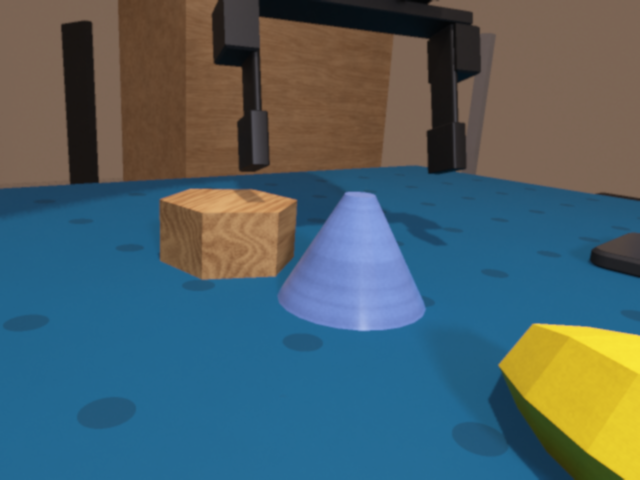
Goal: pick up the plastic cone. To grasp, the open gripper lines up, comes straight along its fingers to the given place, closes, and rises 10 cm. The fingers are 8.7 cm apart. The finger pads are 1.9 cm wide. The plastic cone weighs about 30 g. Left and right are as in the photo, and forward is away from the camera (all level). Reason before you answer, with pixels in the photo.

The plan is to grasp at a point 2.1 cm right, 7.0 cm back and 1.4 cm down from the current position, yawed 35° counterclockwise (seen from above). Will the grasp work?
Open fingertips: (372, 278) and (475, 224)
Their height above the table: 2.5 cm
Way in: clear.
Between the pads: nothing. They close 0.5 cm to the side of it.
Answer: No.
